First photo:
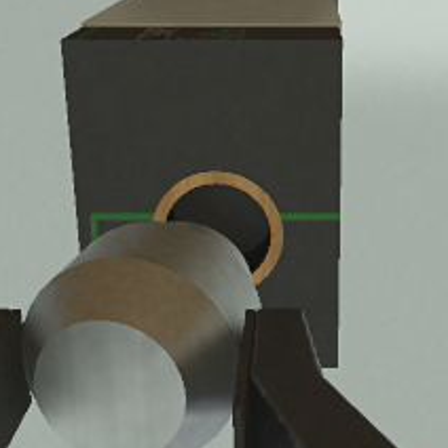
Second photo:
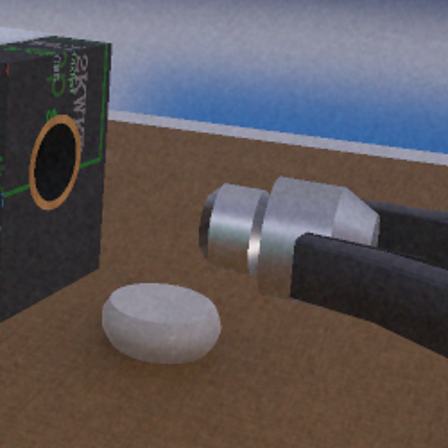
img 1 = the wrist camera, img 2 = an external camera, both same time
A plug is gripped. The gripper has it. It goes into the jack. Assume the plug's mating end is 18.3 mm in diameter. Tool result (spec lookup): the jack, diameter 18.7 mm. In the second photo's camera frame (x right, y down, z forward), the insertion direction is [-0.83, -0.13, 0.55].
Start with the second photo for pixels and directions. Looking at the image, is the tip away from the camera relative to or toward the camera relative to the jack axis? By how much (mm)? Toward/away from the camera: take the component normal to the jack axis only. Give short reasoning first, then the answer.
The second photo: tip at (207, 223), jack at (55, 162)
The first photo: tip at (191, 280), jack at (217, 235)
Let g be the gap along the axis, d the offset away from the second photo's camera, and s the offset downward in the second photo
s ≈ 6.1 mm
In the second photo it looks 34.6 mm out along the axis: 0.86 g + 0.5 d - 0.01 s = 34.6
In the first photo it looks -2.0 mm across the axis (right is positive): -1.0 d + 0.05 s = -2.0
Solving: g = 39.0 mm, d = 2.3 mm
So: Away, 2.3 mm
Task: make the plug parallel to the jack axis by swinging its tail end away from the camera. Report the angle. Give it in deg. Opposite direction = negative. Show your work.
If it were straight, the plug would be seen about 69° from end-on
It's seen about 77° from end-on
Its tail end leans 77 - 69 = 8° away from the camera, so its tip points toward the camera
So: -8
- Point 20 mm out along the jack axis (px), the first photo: (207, 275)
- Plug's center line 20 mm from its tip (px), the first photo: (148, 338)
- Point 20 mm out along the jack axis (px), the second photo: (131, 178)
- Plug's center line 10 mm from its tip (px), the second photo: (253, 231)
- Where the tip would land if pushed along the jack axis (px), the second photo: (55, 188)
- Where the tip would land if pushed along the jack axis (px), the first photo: (214, 199)
